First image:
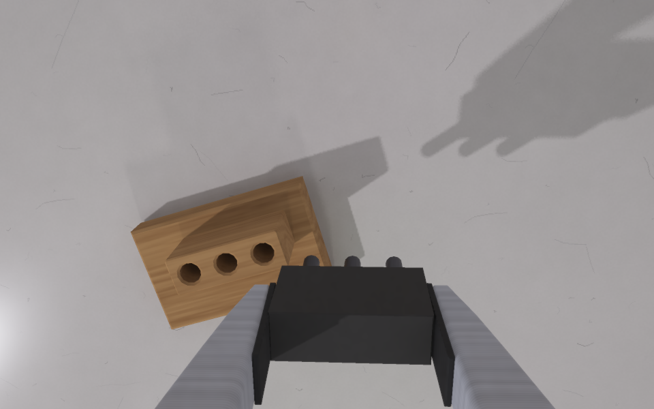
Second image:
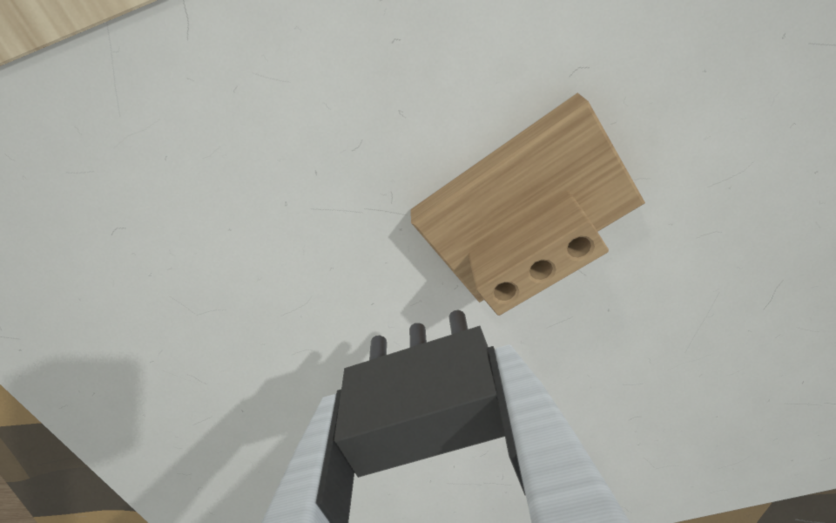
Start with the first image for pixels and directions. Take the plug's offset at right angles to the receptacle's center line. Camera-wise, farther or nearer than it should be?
Nearer
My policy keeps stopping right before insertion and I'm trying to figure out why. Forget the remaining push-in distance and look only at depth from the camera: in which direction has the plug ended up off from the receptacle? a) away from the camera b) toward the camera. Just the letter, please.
b
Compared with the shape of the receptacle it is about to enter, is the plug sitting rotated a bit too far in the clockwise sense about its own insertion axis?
Yes
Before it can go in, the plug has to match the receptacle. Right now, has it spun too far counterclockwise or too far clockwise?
clockwise
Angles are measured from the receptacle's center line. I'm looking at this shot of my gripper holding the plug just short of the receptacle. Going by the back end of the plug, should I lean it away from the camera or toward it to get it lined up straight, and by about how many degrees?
Toward the camera, 2.9°
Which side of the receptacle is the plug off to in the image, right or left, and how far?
Right, 36 mm
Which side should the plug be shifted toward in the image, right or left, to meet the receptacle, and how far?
Left, 36 mm
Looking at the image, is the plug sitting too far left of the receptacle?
No
